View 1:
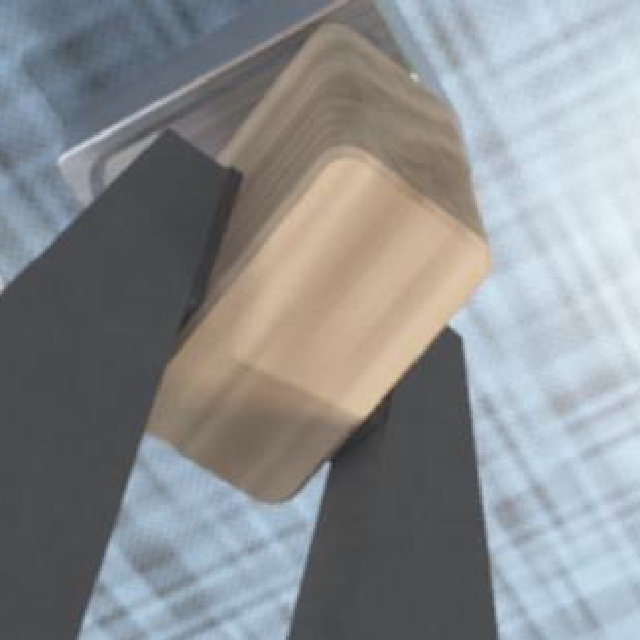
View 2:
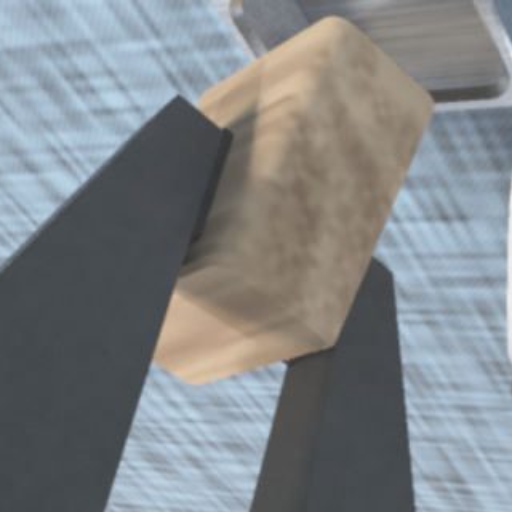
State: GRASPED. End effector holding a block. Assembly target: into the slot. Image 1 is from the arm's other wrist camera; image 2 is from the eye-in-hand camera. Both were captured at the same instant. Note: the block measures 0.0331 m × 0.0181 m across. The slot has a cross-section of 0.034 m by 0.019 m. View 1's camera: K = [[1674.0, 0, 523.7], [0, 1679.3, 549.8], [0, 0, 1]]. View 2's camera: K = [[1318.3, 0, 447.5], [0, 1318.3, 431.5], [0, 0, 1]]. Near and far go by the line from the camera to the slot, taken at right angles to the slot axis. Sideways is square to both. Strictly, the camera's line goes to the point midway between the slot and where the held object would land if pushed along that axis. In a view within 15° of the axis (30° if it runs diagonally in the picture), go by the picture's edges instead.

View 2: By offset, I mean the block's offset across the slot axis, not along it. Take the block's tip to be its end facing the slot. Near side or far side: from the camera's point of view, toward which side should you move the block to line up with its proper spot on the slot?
Near side

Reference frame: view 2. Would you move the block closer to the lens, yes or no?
Yes

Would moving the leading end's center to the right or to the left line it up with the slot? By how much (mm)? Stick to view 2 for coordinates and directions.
right, 3.1 mm

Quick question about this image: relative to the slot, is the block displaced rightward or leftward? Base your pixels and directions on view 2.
It's displaced leftward.

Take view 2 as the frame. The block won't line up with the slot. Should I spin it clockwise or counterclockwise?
Spin it 22° clockwise.

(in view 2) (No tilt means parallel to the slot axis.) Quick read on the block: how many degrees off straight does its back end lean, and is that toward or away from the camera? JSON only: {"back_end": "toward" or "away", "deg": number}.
{"back_end": "away", "deg": 3}

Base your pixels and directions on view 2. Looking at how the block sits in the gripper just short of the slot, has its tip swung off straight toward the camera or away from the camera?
Its tip has swung 3° toward the camera.
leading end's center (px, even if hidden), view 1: (303, 186)
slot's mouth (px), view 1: (268, 172)
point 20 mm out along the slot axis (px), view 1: (265, 252)
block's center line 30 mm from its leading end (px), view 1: (306, 306)
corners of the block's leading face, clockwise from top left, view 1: (331, 20), (456, 119), (278, 336), (153, 251)
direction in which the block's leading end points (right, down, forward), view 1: [-0.12, -0.55, 0.83]
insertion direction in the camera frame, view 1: [-0.11, -0.59, 0.80]
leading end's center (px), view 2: (315, 98)
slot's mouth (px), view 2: (367, 46)
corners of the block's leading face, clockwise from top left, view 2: (203, 95), (340, 12), (437, 101), (294, 170)
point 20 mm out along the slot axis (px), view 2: (314, 158)
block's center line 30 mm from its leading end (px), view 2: (226, 283)
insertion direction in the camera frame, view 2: [0.30, -0.83, 0.46]
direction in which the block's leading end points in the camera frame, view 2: [0.31, -0.85, 0.42]
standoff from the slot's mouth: 9.0 mm
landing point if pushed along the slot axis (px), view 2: (339, 49)
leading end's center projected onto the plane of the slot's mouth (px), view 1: (302, 152)

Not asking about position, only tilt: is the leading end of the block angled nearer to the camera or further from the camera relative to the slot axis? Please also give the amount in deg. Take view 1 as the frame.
further, 3°

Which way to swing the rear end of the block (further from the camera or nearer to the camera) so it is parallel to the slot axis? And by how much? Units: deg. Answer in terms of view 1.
further, 3°

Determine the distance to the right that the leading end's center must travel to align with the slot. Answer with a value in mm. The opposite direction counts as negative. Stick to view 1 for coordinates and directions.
-3.8

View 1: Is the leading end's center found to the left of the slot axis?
no
